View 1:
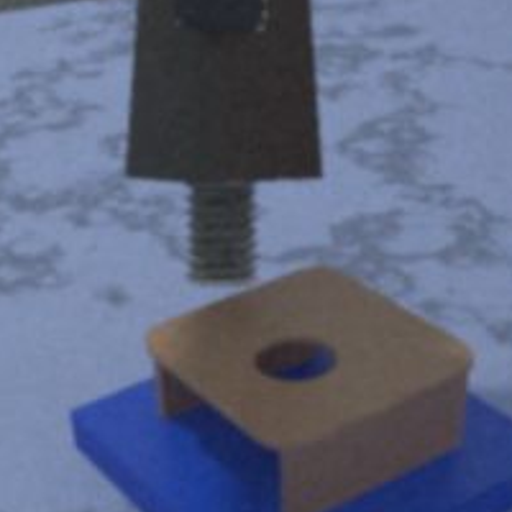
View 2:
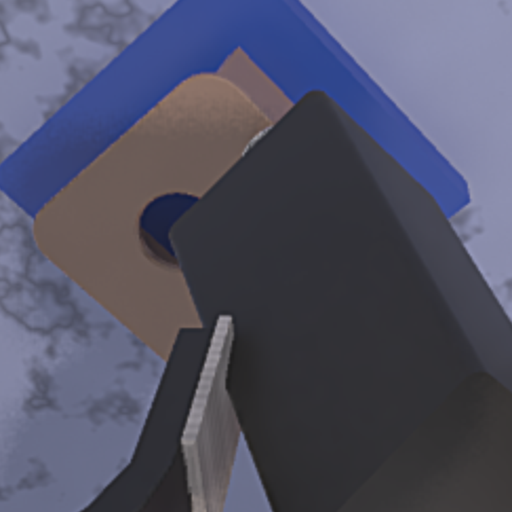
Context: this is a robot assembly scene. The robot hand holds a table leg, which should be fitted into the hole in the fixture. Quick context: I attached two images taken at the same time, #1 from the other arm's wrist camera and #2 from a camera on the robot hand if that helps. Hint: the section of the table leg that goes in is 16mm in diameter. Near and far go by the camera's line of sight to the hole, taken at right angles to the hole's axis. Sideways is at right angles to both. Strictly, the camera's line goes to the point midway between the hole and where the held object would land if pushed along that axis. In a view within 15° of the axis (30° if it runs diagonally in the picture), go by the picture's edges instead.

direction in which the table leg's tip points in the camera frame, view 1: [0.01, 0.94, 0.35]
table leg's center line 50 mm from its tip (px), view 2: (369, 335)
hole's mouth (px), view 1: (295, 356)
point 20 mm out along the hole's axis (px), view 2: (146, 295)
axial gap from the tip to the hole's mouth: 5.0 mm
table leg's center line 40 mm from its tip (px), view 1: (222, 79)
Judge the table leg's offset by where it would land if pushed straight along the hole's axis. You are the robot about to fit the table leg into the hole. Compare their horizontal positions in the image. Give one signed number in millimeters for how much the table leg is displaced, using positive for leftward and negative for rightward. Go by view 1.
+14.6 mm
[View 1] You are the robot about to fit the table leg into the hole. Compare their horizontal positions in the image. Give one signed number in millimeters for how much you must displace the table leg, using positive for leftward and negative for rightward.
-14.6 mm
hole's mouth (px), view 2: (180, 233)
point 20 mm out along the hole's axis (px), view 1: (295, 265)
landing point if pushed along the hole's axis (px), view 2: (286, 151)
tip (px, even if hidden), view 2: (282, 163)
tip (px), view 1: (221, 281)
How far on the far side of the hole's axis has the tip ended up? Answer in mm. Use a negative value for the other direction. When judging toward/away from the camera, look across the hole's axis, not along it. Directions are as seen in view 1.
22.8
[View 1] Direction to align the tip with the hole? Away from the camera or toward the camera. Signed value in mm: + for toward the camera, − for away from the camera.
22.8
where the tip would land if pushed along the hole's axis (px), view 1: (222, 302)
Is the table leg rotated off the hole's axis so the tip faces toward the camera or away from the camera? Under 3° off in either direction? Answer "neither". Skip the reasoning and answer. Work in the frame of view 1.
toward
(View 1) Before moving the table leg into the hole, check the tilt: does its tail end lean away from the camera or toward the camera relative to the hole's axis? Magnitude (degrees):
away, 20°
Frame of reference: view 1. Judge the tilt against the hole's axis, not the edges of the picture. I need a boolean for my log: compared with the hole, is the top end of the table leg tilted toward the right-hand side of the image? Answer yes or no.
yes
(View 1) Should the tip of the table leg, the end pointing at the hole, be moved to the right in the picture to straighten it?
Yes
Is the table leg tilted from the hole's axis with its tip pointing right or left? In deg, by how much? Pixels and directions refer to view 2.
left, 18°
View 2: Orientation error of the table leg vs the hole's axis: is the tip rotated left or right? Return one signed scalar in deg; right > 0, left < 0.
-18
